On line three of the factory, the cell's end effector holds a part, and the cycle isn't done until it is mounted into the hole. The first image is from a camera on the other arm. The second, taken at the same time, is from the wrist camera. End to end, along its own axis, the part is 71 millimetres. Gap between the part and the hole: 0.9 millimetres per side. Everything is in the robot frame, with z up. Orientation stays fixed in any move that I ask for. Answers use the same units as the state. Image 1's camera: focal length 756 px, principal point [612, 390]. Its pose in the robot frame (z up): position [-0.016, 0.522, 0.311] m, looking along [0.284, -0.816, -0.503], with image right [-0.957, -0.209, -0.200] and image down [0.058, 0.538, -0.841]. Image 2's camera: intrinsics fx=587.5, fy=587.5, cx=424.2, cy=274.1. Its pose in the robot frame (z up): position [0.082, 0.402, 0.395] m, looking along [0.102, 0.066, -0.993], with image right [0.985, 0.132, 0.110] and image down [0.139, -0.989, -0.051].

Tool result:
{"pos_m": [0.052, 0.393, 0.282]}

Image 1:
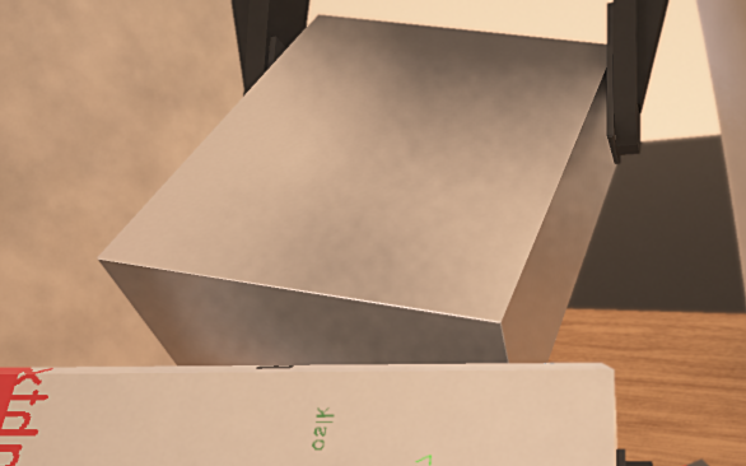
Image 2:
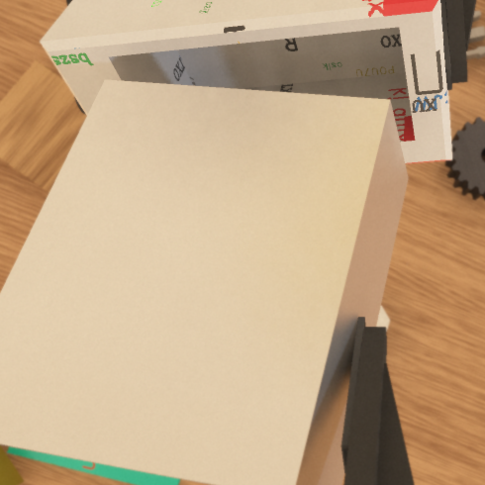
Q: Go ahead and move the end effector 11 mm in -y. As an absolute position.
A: [0.052, 0.382, 0.282]
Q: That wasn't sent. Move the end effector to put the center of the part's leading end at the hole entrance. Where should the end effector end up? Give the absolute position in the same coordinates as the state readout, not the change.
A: [0.051, 0.401, 0.277]
